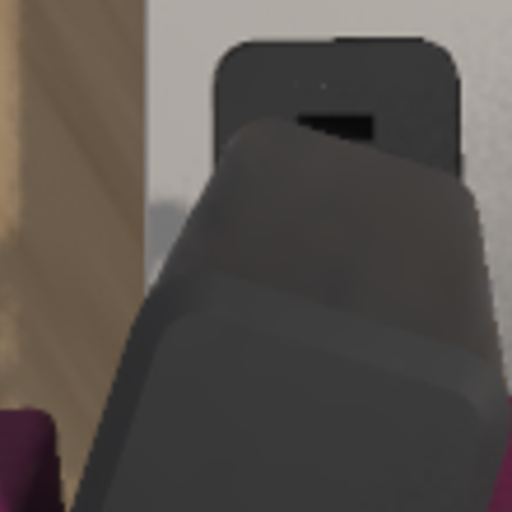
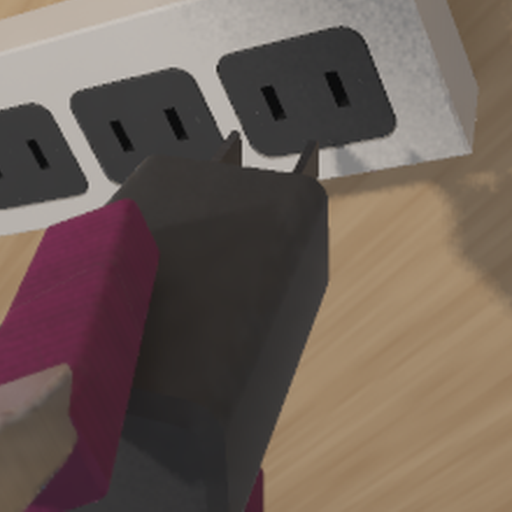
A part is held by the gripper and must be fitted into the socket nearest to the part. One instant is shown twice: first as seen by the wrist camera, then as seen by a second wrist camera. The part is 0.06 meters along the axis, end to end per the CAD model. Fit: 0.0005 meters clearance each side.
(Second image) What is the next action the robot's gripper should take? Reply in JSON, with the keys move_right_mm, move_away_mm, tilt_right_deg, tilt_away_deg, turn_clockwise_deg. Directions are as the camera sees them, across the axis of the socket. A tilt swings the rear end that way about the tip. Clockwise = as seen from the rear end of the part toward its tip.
{"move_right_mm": 0.7, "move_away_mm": 1.4, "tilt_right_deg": 4, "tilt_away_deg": 5, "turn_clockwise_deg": -19}
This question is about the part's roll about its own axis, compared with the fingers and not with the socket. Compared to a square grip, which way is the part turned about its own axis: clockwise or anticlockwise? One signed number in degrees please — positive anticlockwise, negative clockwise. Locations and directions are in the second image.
-19
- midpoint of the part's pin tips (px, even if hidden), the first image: (319, 257)
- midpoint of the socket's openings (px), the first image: (336, 197)
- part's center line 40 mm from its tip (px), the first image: (282, 445)
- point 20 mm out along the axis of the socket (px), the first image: (299, 254)
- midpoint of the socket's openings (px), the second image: (305, 96)
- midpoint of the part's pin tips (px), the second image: (275, 152)
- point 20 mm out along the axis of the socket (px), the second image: (275, 163)
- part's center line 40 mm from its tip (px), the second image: (173, 324)
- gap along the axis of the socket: 19 mm
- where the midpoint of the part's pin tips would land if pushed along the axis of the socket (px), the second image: (304, 88)
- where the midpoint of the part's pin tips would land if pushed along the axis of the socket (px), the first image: (352, 202)
